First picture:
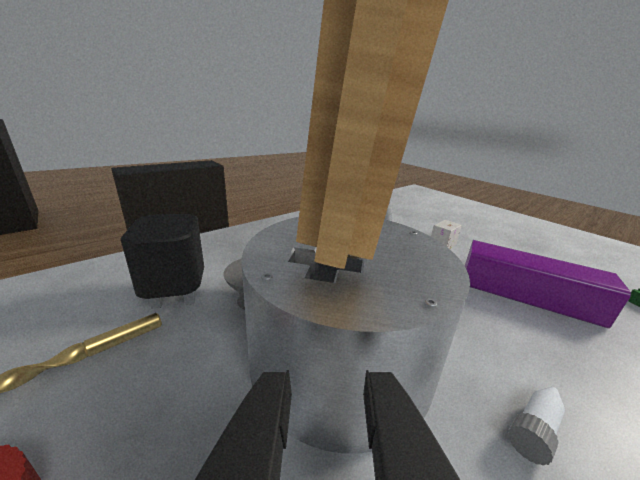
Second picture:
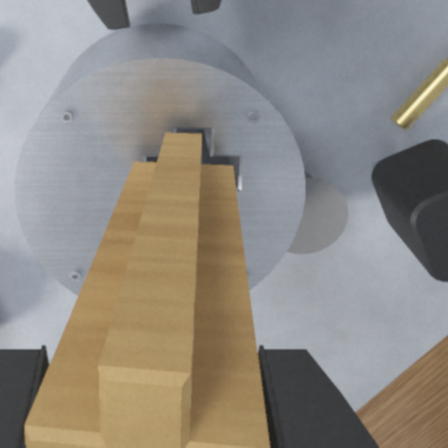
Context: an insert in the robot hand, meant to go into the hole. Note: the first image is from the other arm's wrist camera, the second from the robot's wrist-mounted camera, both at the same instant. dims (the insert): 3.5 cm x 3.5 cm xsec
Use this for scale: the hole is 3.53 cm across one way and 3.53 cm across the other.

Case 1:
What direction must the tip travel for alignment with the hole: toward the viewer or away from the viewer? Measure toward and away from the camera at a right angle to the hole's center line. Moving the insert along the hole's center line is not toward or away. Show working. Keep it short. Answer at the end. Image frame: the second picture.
The second picture: tip at x=182, y=179, hole at x=192, y=173
The first picture: tip at x=335, y=245, hole at x=326, y=259
Let g be the gap along the axis, d the offset away from the second picture's camera, and s the offset to the right in the second picture
s ≈ -4.0 mm
In the second picture it looks 1.5 mm out along the axis: 0.45 g + 0.89 d + 0.02 s = 1.5
In the first picture it looks 6.8 mm out along the axis: 0.86 g + 0.5 d = 6.8
Solving: g = 9.7 mm, d = -3.1 mm
Answer: Away
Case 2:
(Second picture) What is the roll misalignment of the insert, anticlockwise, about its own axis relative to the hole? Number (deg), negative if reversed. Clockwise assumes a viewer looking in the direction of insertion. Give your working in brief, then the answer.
Across its tip, its midline runs from x=137, y=177 to x=228, y=181
Matched to the hole, that would run from x=137, y=177 to x=228, y=181
So it's rolled about 0°
Answer: 0
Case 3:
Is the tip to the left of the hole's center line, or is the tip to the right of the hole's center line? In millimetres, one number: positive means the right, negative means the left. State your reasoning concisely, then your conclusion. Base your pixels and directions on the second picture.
Tip at x=182, y=179, hole at x=192, y=173
Gap along the axis ≈ 9.7 mm
Pushed straight in, it lands at x=181, y=167
Its miss has a component of 10.6 px to the left
Scale that way ≈ 2.65 px/mm
Offset = 10.6 / 2.65 = 4.0 mm
Answer: -4.0
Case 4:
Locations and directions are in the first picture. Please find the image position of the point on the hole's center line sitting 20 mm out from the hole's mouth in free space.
x=328, y=221
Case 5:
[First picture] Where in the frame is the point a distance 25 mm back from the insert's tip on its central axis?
x=345, y=196
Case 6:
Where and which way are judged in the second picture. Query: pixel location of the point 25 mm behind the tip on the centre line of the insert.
x=178, y=209
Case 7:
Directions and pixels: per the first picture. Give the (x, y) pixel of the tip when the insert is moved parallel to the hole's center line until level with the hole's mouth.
x=334, y=263
